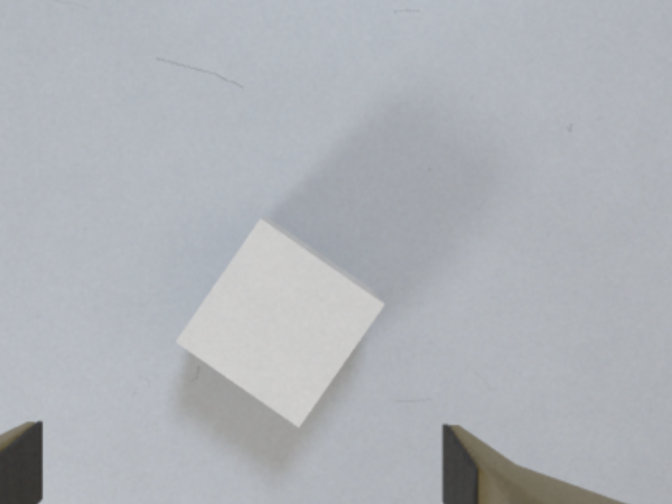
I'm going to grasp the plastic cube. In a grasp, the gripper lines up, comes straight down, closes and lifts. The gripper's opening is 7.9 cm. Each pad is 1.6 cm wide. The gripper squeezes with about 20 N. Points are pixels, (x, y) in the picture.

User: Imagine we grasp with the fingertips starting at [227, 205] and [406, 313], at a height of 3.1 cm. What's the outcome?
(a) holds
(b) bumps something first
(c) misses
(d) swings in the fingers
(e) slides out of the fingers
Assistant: a
